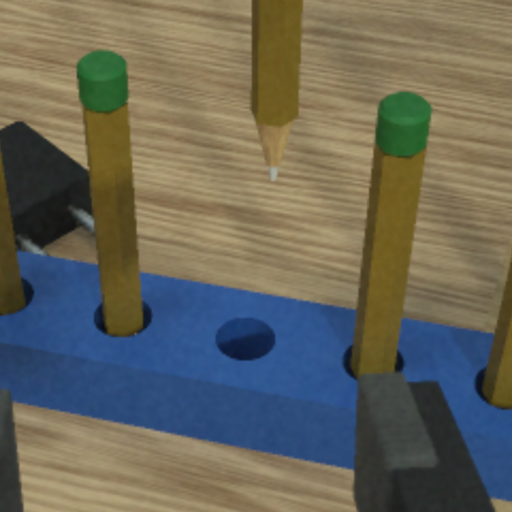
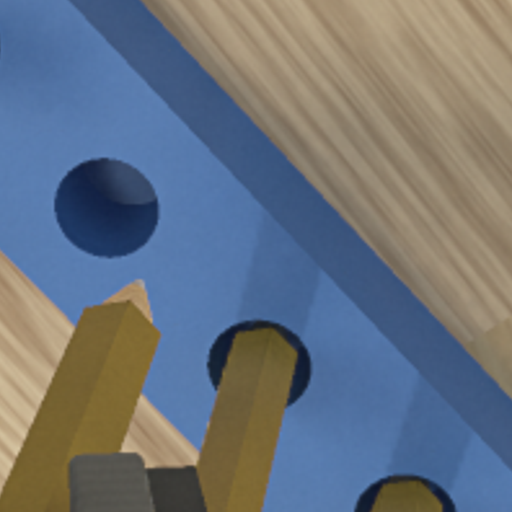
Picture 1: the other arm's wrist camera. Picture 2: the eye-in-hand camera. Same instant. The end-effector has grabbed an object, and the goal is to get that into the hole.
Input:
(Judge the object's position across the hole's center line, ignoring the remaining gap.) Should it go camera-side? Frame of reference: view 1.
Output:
Yes.
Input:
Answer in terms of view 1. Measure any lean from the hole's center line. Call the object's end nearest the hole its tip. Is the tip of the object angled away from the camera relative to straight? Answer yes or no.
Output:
no
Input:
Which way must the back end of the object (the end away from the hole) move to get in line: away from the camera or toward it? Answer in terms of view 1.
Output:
Toward it
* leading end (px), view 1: (272, 179)
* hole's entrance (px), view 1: (245, 338)
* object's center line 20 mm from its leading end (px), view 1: (274, 106)
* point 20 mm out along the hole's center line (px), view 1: (246, 280)
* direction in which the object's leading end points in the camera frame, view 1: [0.04, 0.68, 0.73]
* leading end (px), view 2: (139, 282)
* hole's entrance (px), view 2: (106, 208)
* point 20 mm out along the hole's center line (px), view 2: (80, 263)
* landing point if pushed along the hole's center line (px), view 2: (187, 165)
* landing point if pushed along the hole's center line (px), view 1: (268, 305)
